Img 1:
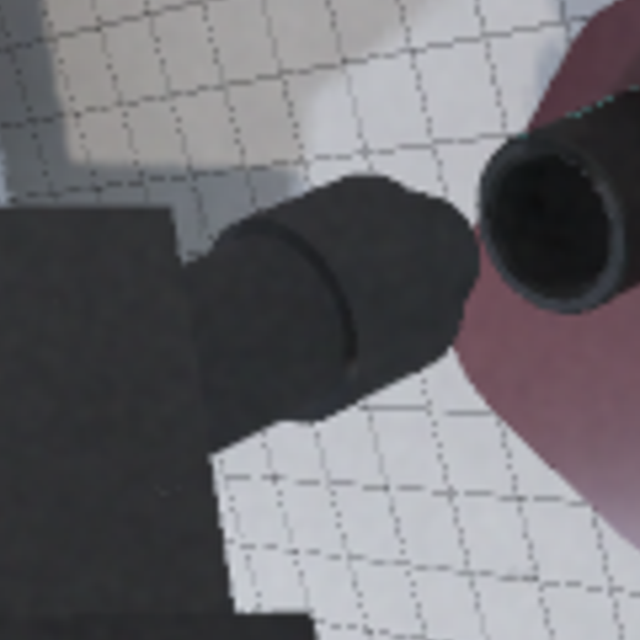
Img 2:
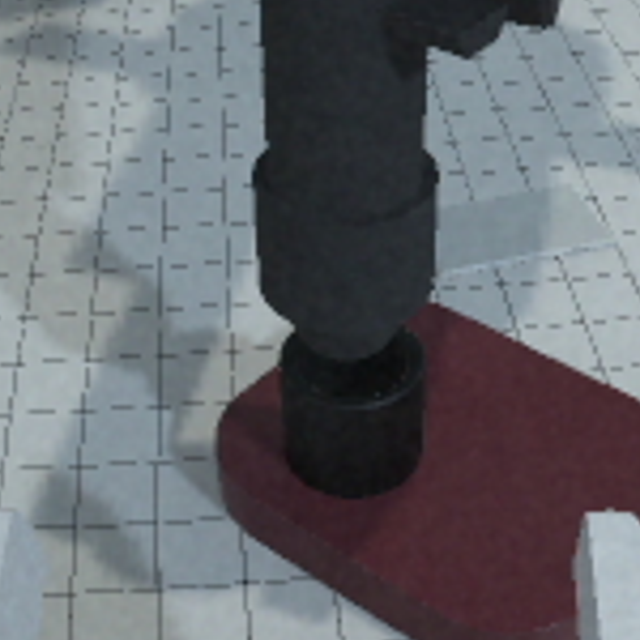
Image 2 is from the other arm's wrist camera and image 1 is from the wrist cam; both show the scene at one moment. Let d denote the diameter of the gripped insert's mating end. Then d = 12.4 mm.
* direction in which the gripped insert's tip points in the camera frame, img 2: [-0.03, 0.83, 0.55]
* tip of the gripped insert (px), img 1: (438, 247)
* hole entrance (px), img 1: (547, 226)
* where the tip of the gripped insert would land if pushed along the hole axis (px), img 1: (500, 218)
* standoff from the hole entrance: 8.5 mm
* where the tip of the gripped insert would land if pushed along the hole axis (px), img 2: (347, 387)

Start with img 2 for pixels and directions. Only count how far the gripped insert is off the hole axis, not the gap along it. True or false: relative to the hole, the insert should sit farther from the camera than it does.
True

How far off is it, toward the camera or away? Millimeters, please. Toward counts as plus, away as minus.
+5.3 mm
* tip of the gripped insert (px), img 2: (346, 330)
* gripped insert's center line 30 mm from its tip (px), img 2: (344, 83)

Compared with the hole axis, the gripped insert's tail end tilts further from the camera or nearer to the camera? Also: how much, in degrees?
0.0°

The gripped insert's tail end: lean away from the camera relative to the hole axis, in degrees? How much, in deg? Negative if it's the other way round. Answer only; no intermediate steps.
0.0
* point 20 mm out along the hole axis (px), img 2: (350, 213)
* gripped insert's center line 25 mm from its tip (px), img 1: (236, 341)
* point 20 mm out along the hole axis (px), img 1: (396, 298)
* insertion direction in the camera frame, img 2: [-0.03, 0.83, 0.55]
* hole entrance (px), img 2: (351, 355)

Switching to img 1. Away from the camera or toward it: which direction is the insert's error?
Away from the camera.

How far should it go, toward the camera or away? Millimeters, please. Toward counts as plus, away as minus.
+4.7 mm
